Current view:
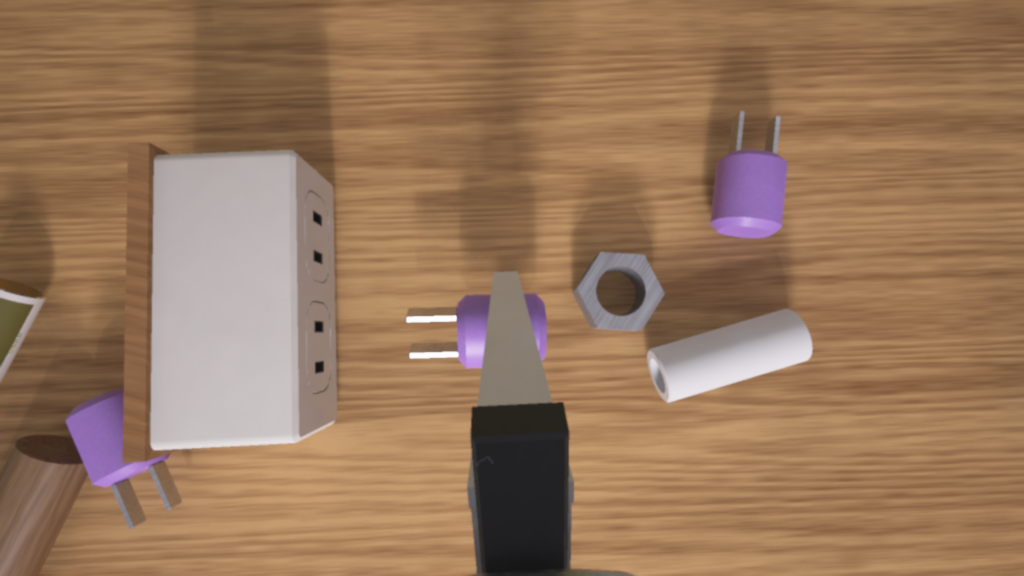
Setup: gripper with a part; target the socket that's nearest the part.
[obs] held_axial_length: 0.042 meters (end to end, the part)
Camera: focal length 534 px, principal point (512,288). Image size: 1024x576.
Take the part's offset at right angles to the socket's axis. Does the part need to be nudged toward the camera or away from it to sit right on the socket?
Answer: Away from it
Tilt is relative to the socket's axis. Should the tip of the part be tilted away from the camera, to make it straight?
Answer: Yes
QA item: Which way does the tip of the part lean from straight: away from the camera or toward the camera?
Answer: The tip leans 2° toward the camera.
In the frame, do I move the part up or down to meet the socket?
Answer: down
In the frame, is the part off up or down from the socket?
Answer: up
